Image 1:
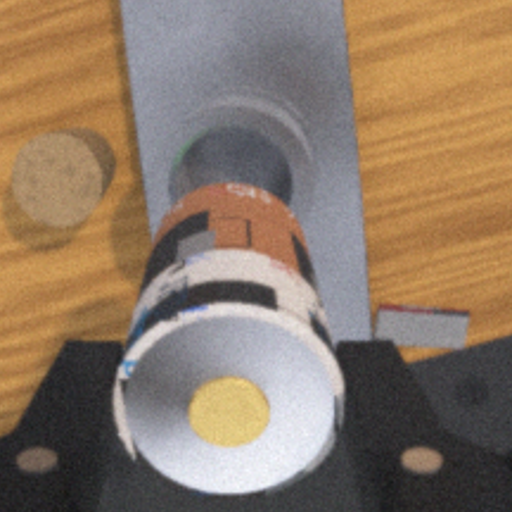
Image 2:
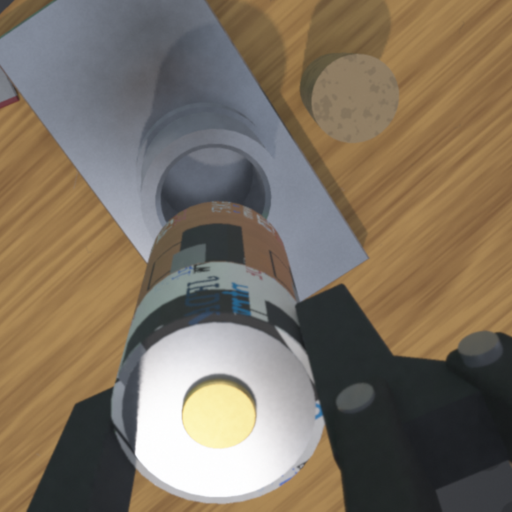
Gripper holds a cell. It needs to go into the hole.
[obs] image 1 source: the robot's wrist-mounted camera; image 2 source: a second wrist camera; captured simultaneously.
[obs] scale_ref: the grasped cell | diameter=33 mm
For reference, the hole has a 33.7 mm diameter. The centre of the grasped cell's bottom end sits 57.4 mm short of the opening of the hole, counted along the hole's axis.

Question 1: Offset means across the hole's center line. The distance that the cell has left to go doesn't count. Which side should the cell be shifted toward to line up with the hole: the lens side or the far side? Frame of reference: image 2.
the far side

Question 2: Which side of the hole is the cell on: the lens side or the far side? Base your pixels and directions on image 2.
the lens side

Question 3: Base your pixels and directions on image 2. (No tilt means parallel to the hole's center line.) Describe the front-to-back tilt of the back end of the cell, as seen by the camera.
Leaning toward the camera

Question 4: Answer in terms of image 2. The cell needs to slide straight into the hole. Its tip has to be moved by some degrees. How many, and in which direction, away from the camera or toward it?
3 degrees, toward the camera.

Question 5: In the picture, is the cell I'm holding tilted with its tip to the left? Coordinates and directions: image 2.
No

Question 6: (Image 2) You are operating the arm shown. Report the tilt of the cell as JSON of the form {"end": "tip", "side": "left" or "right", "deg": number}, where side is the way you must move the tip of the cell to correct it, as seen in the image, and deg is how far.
{"end": "tip", "side": "left", "deg": 5}
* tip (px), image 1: (229, 257)
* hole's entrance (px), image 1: (233, 187)
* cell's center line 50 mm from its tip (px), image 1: (229, 373)
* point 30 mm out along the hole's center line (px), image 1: (224, 213)
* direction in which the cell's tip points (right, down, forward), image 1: [0.00, -0.23, 0.97]
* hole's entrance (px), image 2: (213, 200)
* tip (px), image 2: (218, 267)
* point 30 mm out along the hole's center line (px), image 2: (223, 232)
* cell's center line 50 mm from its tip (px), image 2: (218, 375)
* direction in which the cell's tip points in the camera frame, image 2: [0.00, -0.23, 0.97]
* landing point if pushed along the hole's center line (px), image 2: (200, 198)
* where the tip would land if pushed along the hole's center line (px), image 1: (244, 197)

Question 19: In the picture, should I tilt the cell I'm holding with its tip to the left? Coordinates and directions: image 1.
No

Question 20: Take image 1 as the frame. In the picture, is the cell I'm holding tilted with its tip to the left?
Yes
